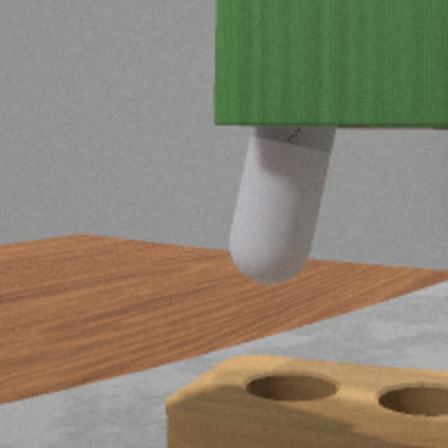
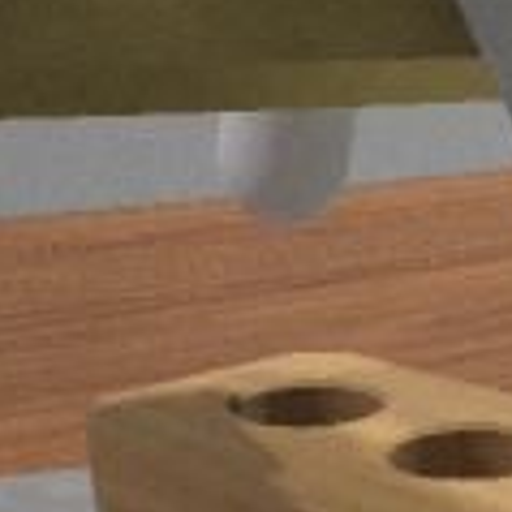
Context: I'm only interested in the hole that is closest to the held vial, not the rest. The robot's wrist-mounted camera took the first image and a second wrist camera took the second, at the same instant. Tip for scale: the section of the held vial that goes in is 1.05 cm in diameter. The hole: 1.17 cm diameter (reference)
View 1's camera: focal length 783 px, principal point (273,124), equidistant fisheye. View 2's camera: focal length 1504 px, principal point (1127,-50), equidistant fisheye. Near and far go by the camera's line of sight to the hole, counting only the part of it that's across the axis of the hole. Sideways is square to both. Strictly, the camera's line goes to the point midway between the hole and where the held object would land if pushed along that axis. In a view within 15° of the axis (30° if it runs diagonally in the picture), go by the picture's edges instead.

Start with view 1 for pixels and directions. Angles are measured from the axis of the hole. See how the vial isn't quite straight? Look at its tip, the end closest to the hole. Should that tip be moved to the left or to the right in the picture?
Right
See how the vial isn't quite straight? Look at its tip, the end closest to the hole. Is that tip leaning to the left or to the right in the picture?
Left
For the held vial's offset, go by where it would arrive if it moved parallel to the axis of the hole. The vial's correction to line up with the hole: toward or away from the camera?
Toward
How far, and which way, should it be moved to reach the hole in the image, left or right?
3.9 mm right
